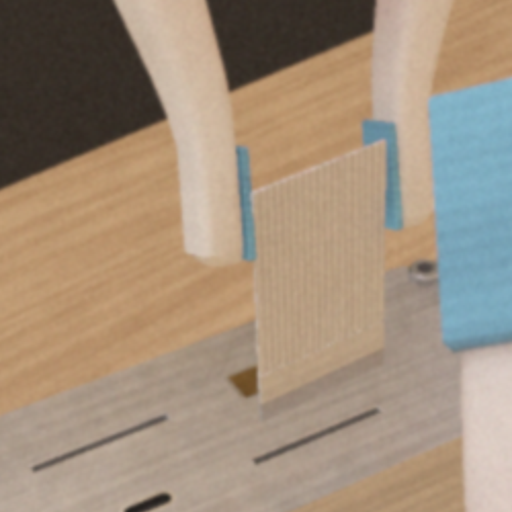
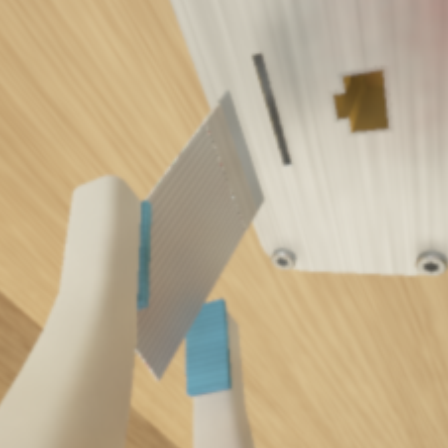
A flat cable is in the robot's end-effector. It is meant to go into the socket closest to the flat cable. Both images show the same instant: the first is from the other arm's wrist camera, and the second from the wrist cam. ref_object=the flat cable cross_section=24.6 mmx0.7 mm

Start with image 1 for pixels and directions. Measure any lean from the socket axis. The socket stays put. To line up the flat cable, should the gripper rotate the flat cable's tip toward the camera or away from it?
Rotate the tip 5° toward the camera.

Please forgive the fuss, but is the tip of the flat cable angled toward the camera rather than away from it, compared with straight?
No
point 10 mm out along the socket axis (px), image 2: (259, 146)
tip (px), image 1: (323, 391)
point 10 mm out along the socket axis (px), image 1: (317, 387)
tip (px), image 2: (247, 149)
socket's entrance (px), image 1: (317, 434)
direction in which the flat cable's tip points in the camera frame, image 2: [0.46, -0.75, 0.47]
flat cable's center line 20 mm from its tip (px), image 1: (321, 300)
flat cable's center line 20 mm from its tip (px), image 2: (203, 217)
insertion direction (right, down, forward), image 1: [0.02, 0.91, 0.42]
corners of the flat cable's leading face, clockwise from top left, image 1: (261, 418), (379, 362), (382, 365), (263, 421)
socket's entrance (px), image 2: (273, 115)

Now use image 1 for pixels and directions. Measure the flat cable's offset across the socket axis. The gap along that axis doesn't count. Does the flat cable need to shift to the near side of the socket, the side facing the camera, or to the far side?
far
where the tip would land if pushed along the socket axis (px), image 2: (263, 115)
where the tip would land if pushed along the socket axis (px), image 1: (323, 441)

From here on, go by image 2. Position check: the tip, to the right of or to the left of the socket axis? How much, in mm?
1.9 mm left
